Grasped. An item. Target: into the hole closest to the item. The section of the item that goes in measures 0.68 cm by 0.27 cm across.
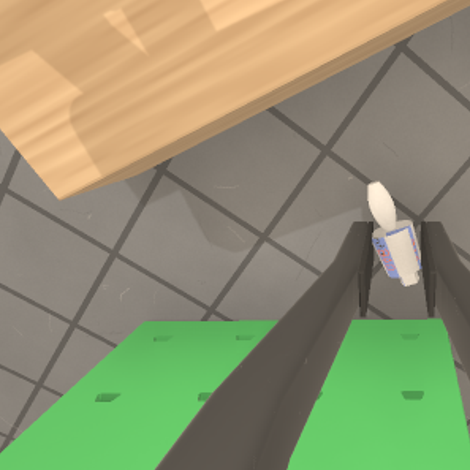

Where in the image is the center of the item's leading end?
(410, 282)
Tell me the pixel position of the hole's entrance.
(410, 336)
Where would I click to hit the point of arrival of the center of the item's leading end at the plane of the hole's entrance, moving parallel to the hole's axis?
(410, 338)
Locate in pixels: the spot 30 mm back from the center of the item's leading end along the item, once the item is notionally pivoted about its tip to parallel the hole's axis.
(411, 204)
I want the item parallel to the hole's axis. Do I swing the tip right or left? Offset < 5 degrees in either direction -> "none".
Left
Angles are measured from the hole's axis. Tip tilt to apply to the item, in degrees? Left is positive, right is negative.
+18°
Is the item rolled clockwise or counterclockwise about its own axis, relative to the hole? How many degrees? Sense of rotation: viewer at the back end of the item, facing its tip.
Can't tell exactly from this view: probably between 28 degrees clockwise and 5 degrees counterclockwise. I'd look again from closer, or from another side.
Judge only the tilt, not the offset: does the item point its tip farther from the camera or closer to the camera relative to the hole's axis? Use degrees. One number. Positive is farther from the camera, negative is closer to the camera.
1
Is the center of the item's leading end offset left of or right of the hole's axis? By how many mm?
0 mm
